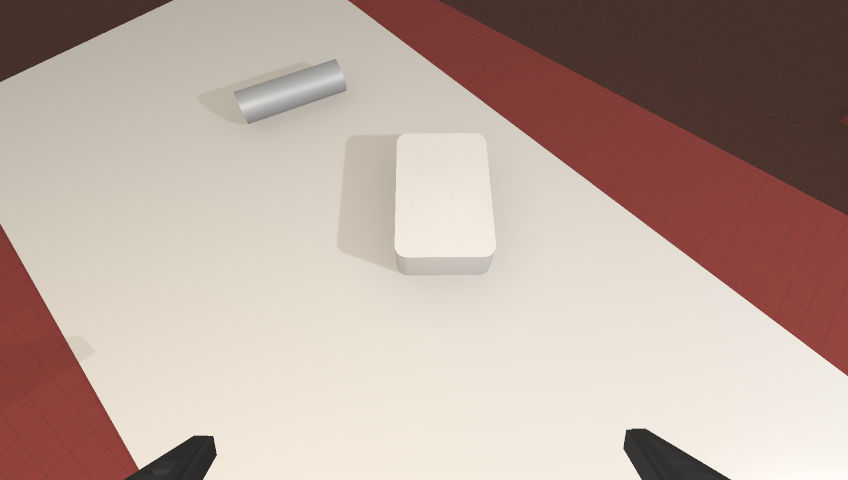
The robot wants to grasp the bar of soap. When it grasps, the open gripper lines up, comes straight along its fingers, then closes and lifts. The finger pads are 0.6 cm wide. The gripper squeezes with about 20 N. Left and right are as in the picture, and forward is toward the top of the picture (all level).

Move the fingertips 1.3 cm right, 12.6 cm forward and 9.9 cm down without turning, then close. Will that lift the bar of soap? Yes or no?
No

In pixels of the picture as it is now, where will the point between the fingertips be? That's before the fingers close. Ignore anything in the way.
(444, 207)
